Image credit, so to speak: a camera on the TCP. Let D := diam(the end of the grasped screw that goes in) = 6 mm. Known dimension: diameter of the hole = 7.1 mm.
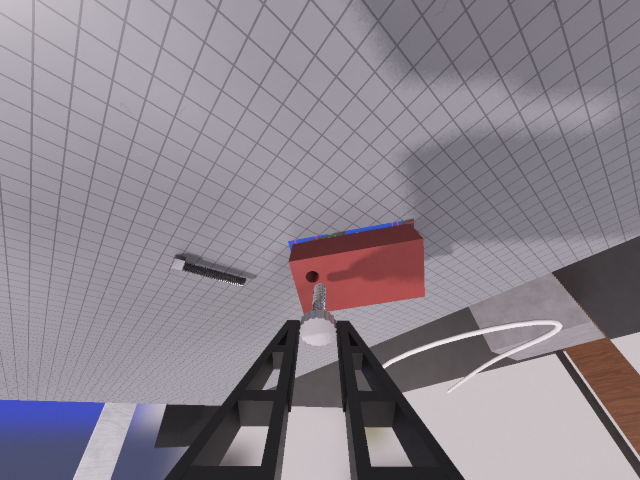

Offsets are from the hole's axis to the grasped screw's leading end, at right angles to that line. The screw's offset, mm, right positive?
3.8 mm
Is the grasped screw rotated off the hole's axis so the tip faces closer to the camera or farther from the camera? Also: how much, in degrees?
1° farther
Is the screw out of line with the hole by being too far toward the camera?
No
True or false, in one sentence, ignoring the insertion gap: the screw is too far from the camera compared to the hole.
True, it is too far from the camera.
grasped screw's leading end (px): (319, 288)
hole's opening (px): (312, 276)
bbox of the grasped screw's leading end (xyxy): [313, 283, 325, 293]
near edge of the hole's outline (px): (312, 271)
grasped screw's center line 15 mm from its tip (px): (318, 308)
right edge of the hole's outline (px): (319, 277)
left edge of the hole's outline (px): (305, 276)
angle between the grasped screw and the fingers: 6°
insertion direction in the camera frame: [0.00, -0.42, 0.91]
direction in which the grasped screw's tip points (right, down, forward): [0.02, -0.41, 0.91]
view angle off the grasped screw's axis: 36°
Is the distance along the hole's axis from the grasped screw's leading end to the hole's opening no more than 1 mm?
no
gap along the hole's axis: 0.0073 m
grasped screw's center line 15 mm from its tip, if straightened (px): (319, 309)
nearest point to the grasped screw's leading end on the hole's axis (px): (312, 285)
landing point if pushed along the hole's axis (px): (319, 279)
